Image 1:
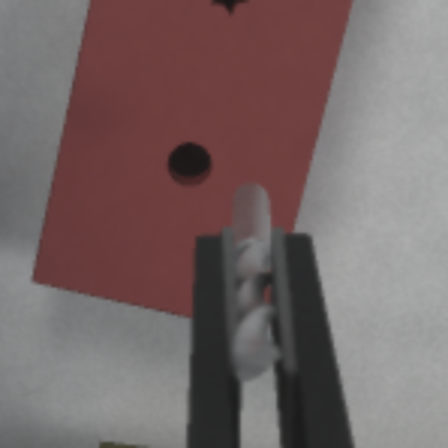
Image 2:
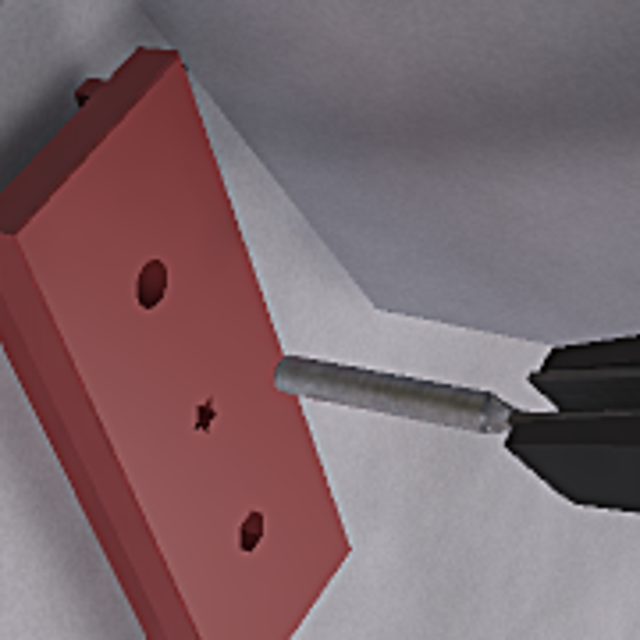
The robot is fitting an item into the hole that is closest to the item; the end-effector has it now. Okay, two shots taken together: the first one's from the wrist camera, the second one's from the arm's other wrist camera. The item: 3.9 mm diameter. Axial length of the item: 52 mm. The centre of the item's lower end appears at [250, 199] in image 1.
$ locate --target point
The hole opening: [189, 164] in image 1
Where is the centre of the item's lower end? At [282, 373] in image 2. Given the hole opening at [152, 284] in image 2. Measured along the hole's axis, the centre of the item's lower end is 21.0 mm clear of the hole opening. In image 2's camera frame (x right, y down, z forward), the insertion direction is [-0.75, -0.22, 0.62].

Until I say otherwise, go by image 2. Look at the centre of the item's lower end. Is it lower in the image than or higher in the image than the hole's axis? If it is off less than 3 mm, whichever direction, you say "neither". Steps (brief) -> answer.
Leading end at [282, 373], hole at [152, 284]
Gap along the axis ≈ 21.0 mm
Pushed straight in, it lands at [123, 334]
Its miss has a component of 55.4 px down in the image
Scale that way ≈ 9.12 px/mm
Offset = 55.4 / 9.12 = 6.1 mm
So: Lower

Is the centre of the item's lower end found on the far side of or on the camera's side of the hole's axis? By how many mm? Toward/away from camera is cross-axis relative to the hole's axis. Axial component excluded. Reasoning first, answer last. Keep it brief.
Leading end at [282, 373], hole at [152, 284]
Gap along the axis ≈ 21.0 mm
Pushed straight in, it lands at [123, 334]
Its miss has a component of 16.2 px towards the camera
Scale that way ≈ 5.5 px/mm
Offset = 16.2 / 5.5 = 2.9 mm
So: Camera's side, 2.9 mm

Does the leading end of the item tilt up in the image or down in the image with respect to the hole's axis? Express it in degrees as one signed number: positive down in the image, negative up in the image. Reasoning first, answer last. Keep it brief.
Leading end at [282, 373]
20 mm back along its center line: [459, 407]
If it were straight, that would be at [458, 415]
The difference has a component of 8.1 px up in the image
At about 10.62 px/mm, that's 8.1 / 10.62 = 0.8 mm
Its tail end leans asin(0.8 / 20) = 2° that way, so its leading end points down in the image
So: 2
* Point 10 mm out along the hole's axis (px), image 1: [189, 180]
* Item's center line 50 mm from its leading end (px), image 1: [257, 353]
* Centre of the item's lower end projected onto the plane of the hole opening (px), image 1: [244, 163]

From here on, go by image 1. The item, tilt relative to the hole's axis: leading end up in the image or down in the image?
Up

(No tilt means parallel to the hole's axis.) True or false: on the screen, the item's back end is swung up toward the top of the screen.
False
